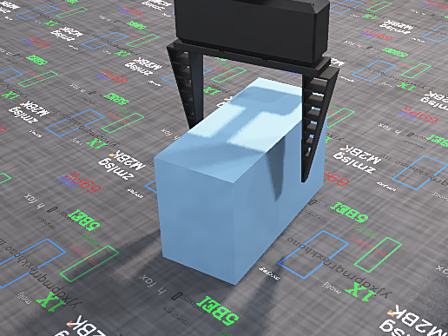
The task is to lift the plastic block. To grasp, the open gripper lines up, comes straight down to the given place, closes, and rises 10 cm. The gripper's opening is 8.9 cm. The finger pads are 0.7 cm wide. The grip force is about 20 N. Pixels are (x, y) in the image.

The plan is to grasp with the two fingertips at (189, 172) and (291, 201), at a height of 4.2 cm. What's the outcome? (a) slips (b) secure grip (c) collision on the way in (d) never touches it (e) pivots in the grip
b
